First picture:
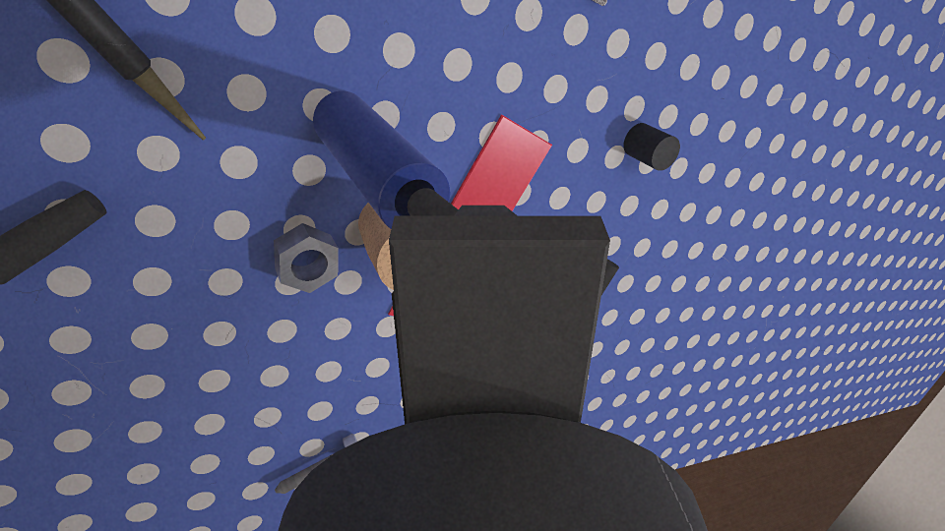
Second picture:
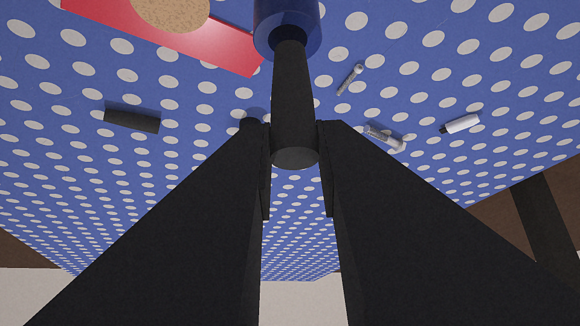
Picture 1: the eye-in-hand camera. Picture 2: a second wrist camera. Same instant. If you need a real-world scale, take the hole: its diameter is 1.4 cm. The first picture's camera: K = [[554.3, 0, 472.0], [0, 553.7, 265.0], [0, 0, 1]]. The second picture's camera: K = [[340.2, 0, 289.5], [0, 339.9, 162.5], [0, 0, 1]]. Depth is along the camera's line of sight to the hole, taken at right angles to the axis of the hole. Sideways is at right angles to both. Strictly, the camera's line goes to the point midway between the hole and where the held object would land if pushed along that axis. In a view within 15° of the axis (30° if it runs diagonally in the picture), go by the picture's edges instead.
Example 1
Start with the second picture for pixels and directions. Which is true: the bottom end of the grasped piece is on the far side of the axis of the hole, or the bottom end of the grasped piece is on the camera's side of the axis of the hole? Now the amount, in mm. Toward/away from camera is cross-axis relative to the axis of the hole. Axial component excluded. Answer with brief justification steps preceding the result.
The second picture: tip at (289, 51), hole at (287, 40)
The first picture: tip at (423, 204), hole at (415, 200)
Let g be the gap along the axis, d the offset away from the second picture's camera, and s the offset to the right in the second picture
s ≈ 0.6 mm
In the second picture it looks 3.7 mm out along the axis: 0.67 g + 0.74 d = 3.7
In the first picture it looks 0.9 mm across the axis (right is positive): 0.83 d + 0.56 s = 0.9
Solving: g = 4.8 mm, d = 0.7 mm
Answer: 0.7 mm to the far side
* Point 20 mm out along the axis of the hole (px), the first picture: (441, 228)
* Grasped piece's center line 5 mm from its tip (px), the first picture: (429, 211)
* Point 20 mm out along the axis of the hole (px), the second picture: (289, 84)
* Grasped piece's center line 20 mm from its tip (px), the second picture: (291, 97)
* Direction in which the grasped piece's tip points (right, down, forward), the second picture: [-0.03, -0.89, 0.46]
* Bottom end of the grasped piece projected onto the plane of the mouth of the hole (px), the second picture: (289, 42)
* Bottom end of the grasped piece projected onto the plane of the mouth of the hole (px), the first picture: (417, 198)
